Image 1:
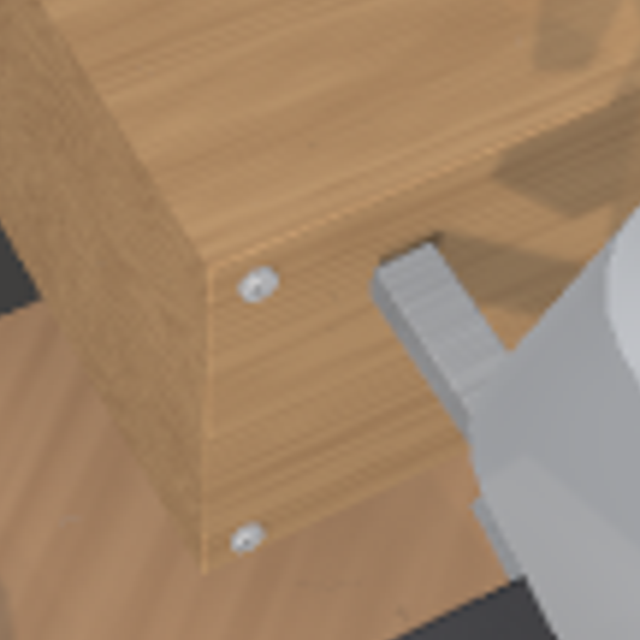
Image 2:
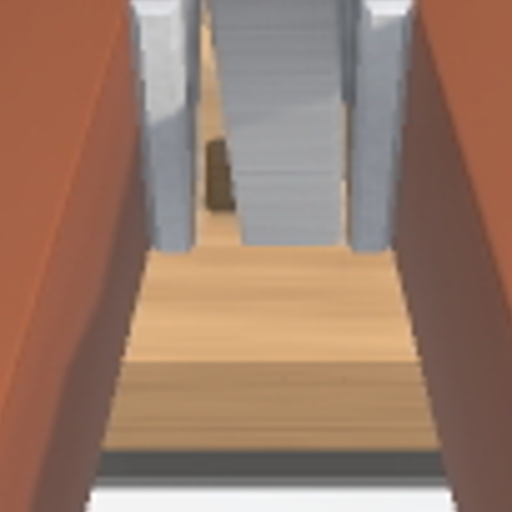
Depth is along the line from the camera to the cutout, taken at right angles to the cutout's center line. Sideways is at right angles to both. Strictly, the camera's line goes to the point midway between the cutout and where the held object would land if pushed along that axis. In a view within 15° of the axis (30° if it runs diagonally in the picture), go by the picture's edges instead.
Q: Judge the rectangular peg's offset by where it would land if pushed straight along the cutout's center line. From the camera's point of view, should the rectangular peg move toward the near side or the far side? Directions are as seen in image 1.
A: Toward the far side.
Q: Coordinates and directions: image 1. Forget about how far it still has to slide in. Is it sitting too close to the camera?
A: Yes
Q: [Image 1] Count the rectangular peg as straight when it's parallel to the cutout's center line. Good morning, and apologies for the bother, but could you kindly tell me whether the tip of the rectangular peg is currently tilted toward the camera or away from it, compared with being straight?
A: Toward
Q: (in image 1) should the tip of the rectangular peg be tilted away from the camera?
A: yes
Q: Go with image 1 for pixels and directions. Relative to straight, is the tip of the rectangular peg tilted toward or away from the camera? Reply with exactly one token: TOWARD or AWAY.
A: TOWARD
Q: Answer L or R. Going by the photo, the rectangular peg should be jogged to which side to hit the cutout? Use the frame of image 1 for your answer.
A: R
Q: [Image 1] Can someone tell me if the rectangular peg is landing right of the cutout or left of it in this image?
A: It's landing left of it.
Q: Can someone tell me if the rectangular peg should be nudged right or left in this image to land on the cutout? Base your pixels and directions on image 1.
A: It should be nudged right.
